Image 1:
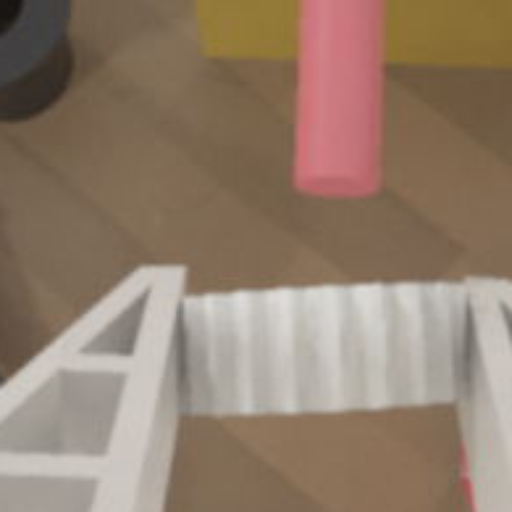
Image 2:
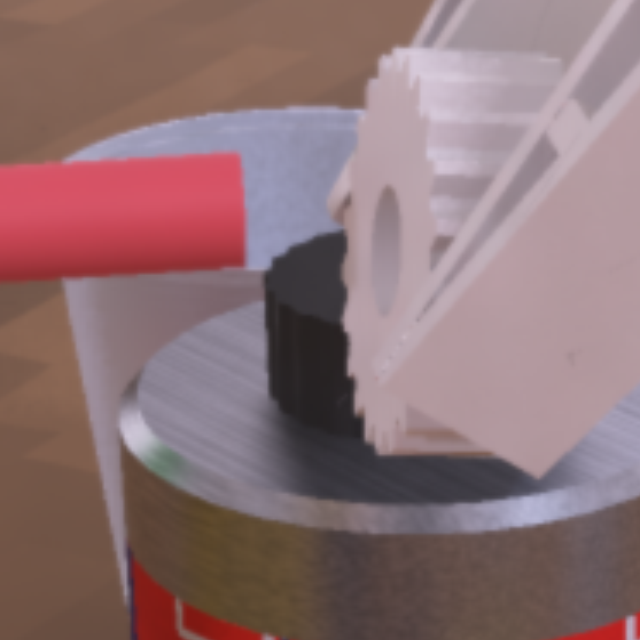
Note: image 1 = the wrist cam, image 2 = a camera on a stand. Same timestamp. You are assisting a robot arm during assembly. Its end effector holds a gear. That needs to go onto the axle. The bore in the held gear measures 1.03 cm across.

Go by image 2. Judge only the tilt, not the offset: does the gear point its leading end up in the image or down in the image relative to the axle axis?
up
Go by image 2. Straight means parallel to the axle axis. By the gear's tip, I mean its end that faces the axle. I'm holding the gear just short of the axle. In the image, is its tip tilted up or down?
Up
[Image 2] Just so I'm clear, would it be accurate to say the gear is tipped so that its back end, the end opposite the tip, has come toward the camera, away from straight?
No
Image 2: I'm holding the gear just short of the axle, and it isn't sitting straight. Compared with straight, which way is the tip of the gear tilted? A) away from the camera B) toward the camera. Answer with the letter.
B
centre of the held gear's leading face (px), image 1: [320, 292]
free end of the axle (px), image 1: [337, 186]
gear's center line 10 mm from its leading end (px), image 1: [325, 386]
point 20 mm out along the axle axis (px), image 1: [331, 373]
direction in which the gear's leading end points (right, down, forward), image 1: [-0.05, -0.99, 0.11]
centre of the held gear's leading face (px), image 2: [385, 251]
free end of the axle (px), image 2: [242, 209]
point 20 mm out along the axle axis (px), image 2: [499, 193]
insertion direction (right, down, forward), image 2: [-1.00, 0.06, -0.02]
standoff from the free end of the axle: 10.9 mm
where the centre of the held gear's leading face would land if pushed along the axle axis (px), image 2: [245, 260]
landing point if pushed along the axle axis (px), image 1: [323, 194]
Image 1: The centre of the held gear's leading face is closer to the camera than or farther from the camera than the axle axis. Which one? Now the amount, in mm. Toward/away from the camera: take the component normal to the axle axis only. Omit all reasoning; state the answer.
farther, 3.6 mm
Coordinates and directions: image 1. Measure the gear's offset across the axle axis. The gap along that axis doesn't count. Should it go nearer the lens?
Yes
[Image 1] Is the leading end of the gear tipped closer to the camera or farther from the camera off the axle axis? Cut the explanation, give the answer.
closer
